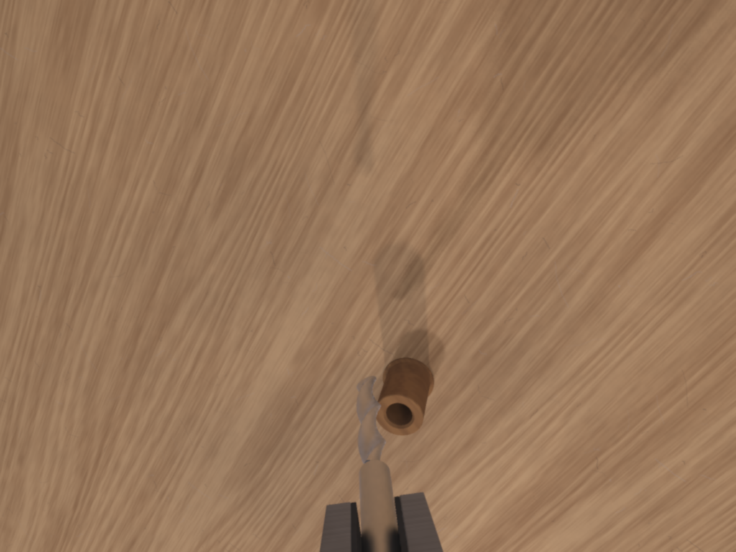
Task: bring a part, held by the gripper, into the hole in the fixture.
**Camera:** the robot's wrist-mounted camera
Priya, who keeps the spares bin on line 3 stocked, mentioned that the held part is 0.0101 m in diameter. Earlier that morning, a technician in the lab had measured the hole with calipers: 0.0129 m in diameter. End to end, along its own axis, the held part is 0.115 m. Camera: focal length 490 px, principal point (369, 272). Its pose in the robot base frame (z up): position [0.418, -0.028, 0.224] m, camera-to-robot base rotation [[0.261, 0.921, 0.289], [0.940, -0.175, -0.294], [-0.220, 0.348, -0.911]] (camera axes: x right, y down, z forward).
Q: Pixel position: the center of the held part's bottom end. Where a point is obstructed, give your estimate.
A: (366, 382)

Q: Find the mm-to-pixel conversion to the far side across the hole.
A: 1.7

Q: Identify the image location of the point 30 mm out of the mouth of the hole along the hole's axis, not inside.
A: (387, 459)

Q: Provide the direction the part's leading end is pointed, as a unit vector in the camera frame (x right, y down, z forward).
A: [-0.05, -0.24, 0.97]

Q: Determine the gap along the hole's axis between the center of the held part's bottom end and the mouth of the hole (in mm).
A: 9.8 mm

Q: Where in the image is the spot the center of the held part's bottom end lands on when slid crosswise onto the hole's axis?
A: (395, 428)

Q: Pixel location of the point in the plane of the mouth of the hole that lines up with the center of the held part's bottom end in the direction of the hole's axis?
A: (371, 371)

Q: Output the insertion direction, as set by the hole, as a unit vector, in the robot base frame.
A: [0.00, 0.00, -1.00]

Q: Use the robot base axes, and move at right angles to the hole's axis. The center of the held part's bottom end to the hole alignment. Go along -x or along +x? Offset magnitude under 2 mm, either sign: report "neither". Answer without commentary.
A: +x

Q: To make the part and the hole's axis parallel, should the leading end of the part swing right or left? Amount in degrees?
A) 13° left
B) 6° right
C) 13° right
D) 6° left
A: C

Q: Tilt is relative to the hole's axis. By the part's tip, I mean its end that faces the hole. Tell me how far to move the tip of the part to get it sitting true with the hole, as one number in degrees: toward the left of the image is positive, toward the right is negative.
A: -13°

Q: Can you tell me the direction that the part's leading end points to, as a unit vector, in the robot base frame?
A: [0.05, -0.29, -0.96]

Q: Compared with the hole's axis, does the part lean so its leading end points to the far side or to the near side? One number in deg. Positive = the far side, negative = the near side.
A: 11

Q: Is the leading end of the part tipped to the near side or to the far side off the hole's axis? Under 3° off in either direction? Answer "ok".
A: Far side

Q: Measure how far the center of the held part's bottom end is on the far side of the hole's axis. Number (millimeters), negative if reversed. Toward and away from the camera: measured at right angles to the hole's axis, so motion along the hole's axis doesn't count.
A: -18.7

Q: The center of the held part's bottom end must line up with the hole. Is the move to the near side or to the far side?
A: Far side

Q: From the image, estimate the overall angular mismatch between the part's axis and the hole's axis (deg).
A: 17°
